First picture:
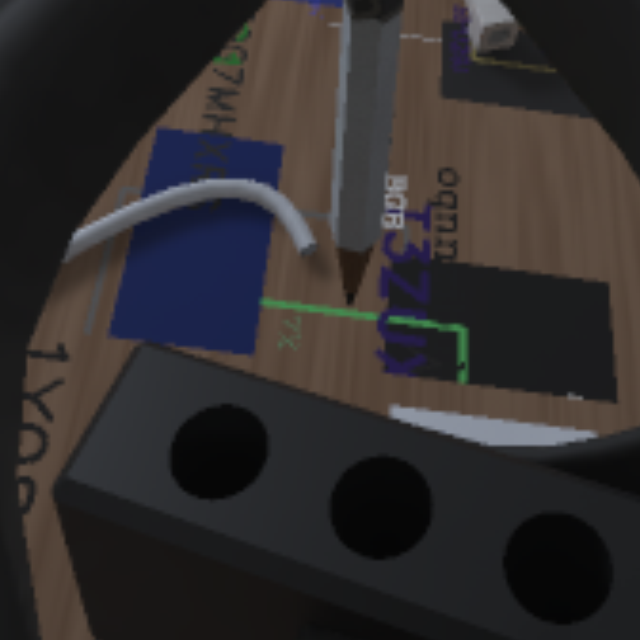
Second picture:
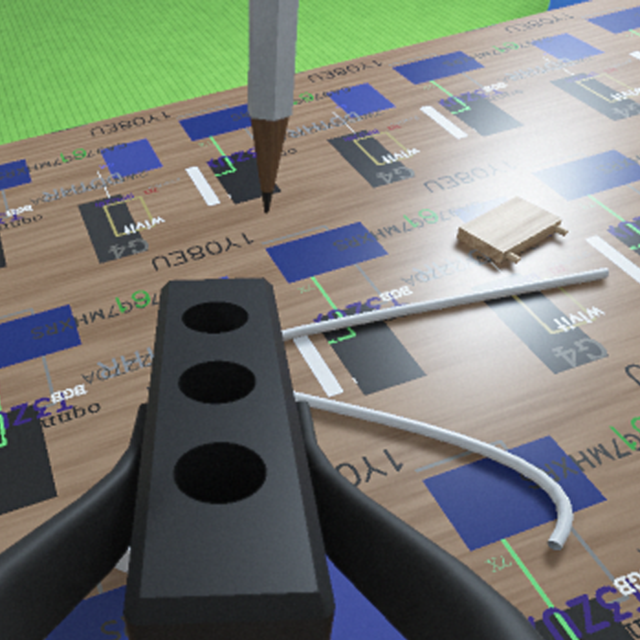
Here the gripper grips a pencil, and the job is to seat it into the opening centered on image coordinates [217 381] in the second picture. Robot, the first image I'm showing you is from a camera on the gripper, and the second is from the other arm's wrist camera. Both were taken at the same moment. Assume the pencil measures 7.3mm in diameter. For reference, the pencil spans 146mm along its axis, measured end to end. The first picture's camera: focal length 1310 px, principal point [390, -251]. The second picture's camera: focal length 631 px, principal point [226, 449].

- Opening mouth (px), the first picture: [381, 505]
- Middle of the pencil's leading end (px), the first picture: [349, 304]
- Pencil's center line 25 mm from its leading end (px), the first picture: [359, 185]
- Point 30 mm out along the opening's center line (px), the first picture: [372, 375]
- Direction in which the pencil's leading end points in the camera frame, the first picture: [-0.06, 0.85, 0.52]
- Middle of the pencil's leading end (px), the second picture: [266, 212]
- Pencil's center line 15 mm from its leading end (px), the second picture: [269, 119]
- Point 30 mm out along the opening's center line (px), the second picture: [212, 227]
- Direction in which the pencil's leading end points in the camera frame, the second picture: [0.01, 0.70, 0.72]
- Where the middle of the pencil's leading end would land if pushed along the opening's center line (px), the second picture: [263, 360]
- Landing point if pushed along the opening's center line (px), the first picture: [360, 433]
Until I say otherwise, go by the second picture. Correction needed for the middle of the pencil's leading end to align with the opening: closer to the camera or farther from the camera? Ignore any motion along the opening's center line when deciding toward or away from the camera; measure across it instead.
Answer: Closer
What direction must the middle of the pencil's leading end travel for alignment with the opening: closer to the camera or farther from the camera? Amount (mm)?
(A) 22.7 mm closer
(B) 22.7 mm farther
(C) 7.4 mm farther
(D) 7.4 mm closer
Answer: D
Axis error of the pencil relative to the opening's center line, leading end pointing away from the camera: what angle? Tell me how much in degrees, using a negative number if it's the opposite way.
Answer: +6
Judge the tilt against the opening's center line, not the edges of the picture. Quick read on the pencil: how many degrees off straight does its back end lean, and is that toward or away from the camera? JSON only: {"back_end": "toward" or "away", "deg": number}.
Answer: {"back_end": "toward", "deg": 6}
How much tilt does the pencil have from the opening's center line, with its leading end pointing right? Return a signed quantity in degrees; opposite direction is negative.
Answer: 0
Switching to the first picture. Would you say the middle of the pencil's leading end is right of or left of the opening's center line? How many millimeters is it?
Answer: 2.3 mm left
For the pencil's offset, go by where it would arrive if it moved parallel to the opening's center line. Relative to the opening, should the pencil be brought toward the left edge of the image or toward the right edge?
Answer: It should be brought toward the right edge.
